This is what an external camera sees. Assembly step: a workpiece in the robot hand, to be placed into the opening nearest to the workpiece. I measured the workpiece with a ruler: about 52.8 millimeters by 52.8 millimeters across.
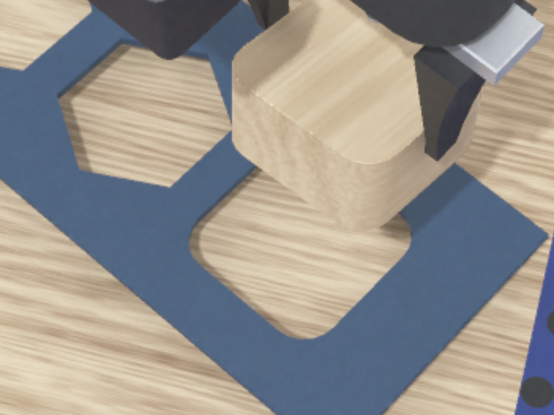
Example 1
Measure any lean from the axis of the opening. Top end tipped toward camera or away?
away

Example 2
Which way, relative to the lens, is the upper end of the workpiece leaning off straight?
Away from the lens

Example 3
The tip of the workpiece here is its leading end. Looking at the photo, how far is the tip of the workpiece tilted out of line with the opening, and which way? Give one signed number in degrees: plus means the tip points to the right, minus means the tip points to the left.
-2°

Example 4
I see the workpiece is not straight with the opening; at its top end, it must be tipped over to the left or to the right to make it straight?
It must be tipped to the left.

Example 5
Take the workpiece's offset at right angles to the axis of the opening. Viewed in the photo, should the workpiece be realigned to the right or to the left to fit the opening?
Left

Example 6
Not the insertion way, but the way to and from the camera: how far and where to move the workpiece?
5 mm farther from the camera

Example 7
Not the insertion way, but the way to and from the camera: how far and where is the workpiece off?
5 mm too close to the camera
